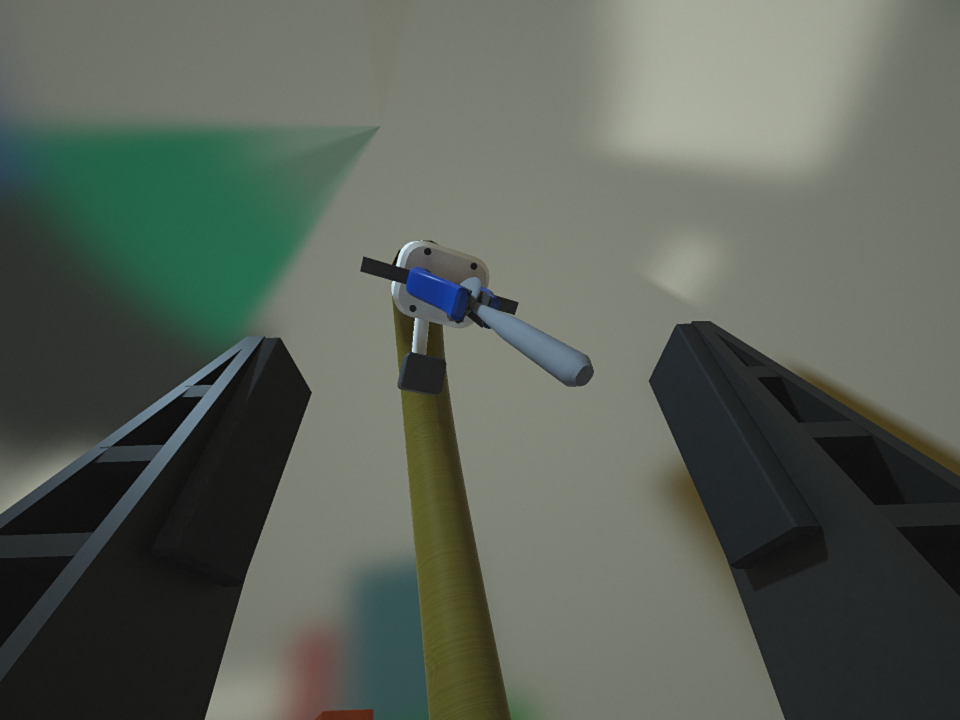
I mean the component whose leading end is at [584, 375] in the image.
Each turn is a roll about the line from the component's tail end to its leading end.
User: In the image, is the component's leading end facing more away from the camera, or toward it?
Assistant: toward
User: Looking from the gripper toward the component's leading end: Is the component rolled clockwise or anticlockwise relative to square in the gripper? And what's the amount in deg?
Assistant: anticlockwise, 18°
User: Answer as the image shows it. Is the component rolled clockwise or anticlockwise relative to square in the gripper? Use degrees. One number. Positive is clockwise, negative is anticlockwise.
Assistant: 18
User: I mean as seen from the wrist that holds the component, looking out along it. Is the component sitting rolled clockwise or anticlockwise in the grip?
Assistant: anticlockwise
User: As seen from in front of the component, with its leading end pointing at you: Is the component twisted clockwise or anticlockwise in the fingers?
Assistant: clockwise
